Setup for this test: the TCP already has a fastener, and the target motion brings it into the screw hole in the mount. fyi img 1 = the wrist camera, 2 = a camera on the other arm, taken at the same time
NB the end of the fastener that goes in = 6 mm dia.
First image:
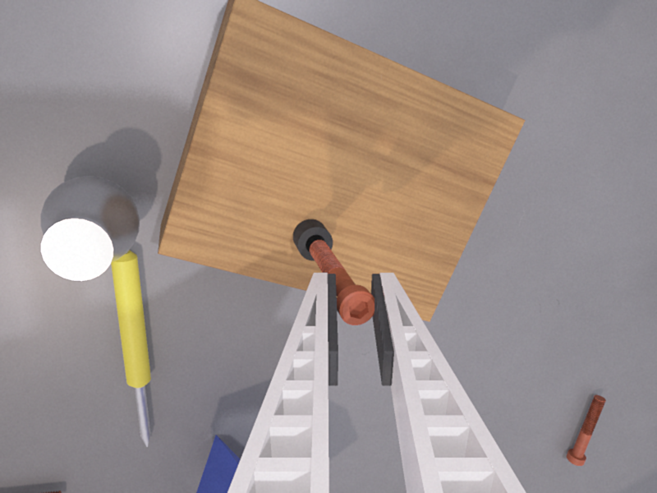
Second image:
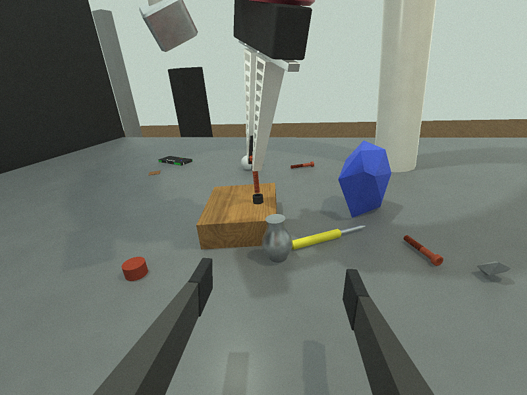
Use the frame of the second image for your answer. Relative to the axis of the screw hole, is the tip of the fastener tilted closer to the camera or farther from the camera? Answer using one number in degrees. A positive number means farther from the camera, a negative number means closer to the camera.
0
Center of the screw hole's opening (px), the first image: [315, 244]
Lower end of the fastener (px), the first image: [318, 248]
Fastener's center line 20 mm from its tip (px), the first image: [335, 274]
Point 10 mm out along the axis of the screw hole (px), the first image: [323, 255]
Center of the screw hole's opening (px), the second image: [257, 195]
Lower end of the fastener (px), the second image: [257, 192]
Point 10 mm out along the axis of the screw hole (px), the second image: [256, 187]
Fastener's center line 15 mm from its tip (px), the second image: [256, 179]
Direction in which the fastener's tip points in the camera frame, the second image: [0.08, 0.91, 0.40]
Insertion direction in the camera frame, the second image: [0.08, 0.91, 0.40]
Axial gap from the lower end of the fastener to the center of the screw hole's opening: 3.9 mm
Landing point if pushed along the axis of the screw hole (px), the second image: [257, 195]
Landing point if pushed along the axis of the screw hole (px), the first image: [315, 244]
